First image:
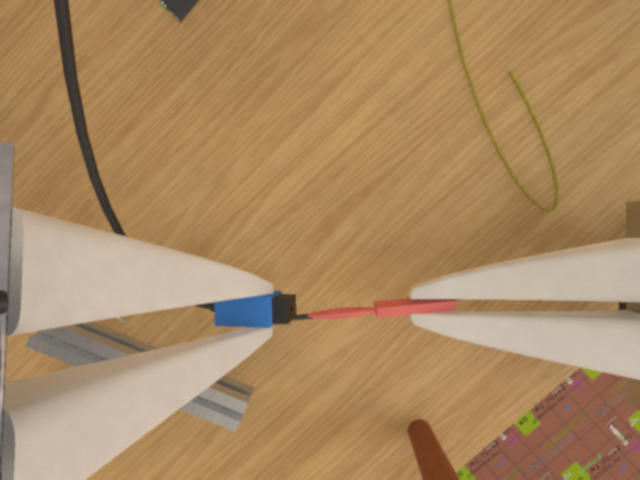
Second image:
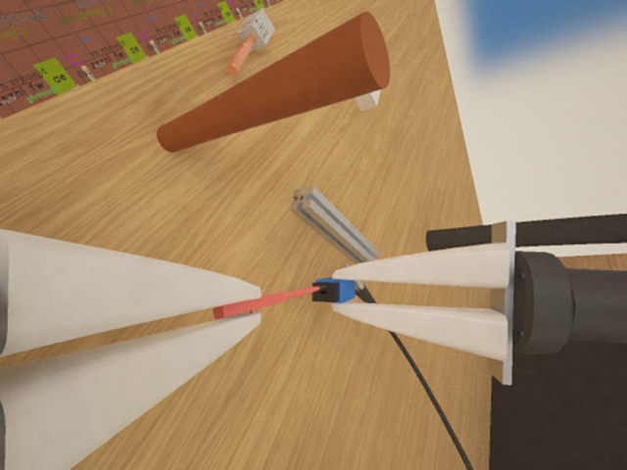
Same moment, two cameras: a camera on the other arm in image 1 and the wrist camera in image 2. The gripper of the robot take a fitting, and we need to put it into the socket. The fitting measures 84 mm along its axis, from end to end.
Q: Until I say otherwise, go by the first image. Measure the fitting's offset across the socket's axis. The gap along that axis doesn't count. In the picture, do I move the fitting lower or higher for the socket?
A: Move it higher in the picture.
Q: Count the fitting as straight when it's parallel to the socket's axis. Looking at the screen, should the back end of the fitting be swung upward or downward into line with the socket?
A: downward
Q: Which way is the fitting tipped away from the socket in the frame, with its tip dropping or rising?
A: dropping
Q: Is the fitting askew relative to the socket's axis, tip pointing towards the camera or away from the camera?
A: towards
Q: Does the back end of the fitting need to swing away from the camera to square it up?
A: No
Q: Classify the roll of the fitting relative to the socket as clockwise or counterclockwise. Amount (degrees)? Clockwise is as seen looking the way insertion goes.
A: Hard to tell from this view: probably between 11° clockwise and 23° counterclockwise. I'd look again from closer, or from another side.
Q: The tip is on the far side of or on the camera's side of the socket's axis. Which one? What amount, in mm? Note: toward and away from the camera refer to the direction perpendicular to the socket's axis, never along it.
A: 1 mm to the camera's side
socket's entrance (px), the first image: (292, 308)
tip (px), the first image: (294, 317)
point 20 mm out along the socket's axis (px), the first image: (330, 309)
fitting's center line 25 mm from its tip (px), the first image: (342, 312)
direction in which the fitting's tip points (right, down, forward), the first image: [-0.99, 0.08, -0.07]
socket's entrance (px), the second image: (323, 292)
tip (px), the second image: (324, 286)
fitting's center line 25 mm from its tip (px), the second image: (300, 292)
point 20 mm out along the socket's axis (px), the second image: (310, 296)
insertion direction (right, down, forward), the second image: [0.41, 0.03, 0.91]
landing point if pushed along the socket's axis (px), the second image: (325, 286)
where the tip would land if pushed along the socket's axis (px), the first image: (291, 317)
